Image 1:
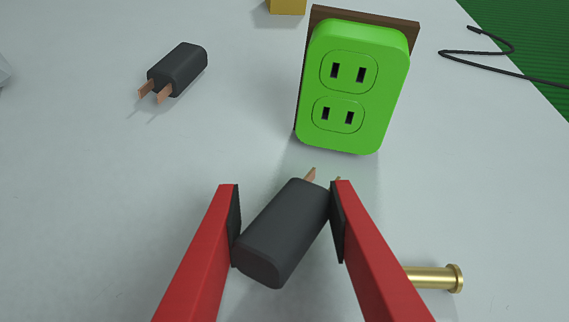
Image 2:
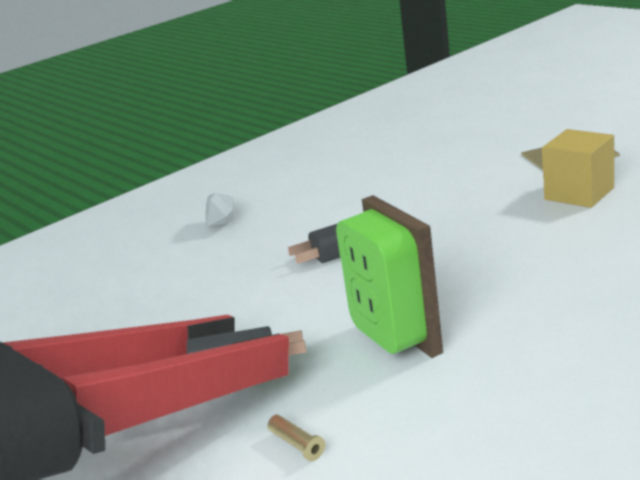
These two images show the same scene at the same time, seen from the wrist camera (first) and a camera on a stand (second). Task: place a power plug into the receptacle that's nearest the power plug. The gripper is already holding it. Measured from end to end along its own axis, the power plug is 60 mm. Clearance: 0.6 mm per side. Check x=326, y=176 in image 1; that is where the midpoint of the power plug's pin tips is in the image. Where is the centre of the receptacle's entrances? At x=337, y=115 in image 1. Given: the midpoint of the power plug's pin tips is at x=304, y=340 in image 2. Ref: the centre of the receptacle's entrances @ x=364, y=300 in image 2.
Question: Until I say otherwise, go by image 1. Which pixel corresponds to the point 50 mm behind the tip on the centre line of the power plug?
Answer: x=269, y=249
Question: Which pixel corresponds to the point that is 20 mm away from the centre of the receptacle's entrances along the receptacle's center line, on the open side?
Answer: x=334, y=139
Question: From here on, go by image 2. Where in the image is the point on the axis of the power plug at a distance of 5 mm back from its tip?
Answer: x=294, y=342
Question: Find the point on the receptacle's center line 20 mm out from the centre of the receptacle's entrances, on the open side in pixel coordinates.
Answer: x=332, y=314
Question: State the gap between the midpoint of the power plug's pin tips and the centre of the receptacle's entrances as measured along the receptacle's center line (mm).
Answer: 37.7 mm
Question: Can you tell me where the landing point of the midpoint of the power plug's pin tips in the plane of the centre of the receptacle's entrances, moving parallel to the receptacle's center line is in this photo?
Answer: x=366, y=314
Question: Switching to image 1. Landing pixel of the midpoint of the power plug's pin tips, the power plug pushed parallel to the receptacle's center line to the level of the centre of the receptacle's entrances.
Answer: x=333, y=128
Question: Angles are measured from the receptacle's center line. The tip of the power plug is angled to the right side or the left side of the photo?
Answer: It is angled to the right side.
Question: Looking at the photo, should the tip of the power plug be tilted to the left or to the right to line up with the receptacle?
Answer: To the left.
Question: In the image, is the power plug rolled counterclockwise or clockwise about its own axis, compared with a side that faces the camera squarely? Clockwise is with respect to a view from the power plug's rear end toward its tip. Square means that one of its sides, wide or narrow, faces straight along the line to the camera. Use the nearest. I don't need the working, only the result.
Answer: Counterclockwise
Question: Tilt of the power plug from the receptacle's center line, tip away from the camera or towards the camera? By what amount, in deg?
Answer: Away, 4°
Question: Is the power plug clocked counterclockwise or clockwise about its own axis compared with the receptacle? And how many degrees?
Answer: Counterclockwise, 7°
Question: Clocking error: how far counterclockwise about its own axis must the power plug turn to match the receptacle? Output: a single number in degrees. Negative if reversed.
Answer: -7
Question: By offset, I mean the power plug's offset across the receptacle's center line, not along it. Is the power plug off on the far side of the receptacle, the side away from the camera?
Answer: Yes
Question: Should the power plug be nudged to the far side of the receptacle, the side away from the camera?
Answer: No
